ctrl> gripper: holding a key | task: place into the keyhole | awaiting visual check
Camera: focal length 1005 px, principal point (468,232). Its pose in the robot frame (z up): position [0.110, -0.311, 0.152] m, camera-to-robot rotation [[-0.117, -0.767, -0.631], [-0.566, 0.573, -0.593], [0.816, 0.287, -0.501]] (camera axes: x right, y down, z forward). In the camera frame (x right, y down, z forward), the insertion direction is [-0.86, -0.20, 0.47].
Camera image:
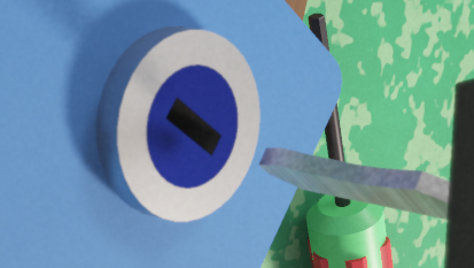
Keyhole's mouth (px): (194,127)
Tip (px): (267,161)
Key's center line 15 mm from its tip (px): (379,183)
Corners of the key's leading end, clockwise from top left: (266,147), (276,157), (269,174), (258,164)
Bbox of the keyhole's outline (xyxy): [165, 96, 221, 156]
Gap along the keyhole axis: 7.8 mm
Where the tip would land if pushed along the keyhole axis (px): (216,150)
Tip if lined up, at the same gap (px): (246,137)
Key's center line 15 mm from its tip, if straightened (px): (375,184)
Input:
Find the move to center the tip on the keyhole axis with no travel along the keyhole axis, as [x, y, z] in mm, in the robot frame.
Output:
[4.3, 1.8, 0.0]
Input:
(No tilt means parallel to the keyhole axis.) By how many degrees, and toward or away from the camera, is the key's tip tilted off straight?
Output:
3 degrees, toward the camera.
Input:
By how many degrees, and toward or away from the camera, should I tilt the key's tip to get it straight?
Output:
3 degrees, away from the camera.
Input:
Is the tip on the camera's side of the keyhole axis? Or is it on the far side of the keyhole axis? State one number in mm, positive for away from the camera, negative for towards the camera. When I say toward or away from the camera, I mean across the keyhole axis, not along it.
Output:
4.2
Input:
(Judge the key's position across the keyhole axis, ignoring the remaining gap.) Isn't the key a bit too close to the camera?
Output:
No
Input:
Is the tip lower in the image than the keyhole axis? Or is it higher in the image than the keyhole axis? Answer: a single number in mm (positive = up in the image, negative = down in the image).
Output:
-2.1
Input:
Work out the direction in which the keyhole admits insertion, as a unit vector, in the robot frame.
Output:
[-0.05, 0.09, -0.99]
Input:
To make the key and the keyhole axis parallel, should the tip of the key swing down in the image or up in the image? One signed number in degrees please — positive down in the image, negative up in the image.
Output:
-1
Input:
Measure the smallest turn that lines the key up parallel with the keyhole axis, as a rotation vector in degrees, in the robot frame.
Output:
[-3, 2, 0]
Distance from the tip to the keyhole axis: 4.7 mm
